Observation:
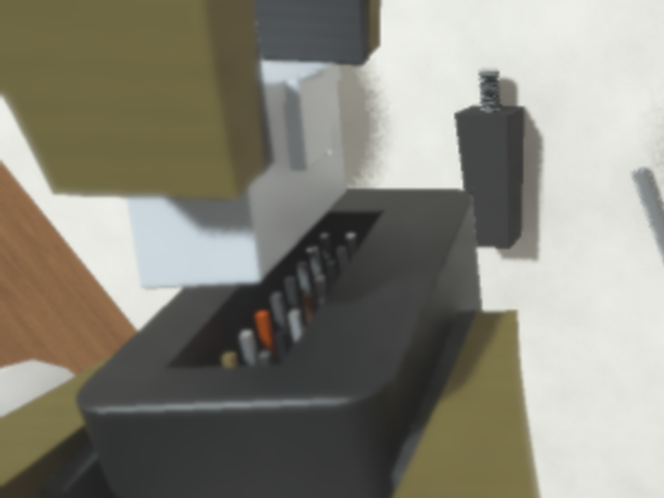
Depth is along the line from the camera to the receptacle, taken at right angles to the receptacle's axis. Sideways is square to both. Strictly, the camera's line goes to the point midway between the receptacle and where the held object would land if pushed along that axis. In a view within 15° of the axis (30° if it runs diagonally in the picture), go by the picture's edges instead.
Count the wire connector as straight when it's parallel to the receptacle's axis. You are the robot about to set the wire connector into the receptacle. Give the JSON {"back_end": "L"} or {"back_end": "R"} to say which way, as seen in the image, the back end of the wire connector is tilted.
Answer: {"back_end": "R"}
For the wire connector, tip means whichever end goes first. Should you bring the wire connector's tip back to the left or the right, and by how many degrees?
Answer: The right, 5°
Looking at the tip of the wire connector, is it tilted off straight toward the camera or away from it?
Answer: Toward
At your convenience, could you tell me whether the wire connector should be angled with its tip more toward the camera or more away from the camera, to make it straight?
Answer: Away
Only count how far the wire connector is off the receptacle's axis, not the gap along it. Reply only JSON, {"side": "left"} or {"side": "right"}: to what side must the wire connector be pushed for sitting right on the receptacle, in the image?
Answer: {"side": "right"}
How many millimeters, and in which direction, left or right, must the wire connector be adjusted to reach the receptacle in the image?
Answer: 1.8 mm, right
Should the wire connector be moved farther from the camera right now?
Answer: No
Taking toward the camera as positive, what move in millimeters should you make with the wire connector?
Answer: 2.5 mm
